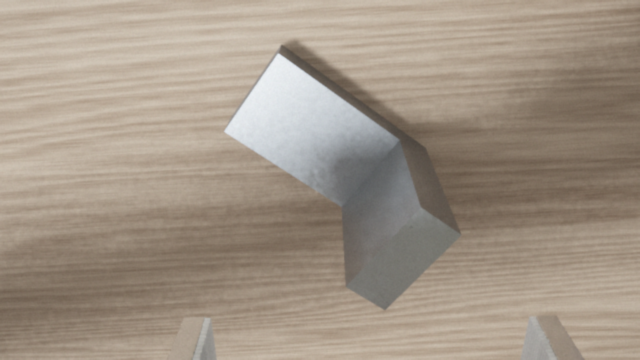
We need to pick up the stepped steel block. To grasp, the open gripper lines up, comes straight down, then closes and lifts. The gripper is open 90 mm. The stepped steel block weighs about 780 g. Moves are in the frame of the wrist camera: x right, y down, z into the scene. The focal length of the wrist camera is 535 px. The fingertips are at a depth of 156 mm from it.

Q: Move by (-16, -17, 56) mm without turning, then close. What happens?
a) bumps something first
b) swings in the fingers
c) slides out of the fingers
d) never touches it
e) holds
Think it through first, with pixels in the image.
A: Open fingertips: (202, 254) and (430, 253)
Their height above the table: 54 mm
Way in: clear.
The fingers overlap it by 20 mm from their tips.
Width at the pads: 26 mm
Once gripped, the pads press on it about 20° from head-on.
Weight: about 780 g
Center of mass: (355, 172), 22 mm horizontally from the middle of where it's gripped
That's more twist than the pads can resist.
Answer: b

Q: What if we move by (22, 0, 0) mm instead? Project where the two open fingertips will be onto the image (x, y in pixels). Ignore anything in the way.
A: (288, 339) and (598, 338)
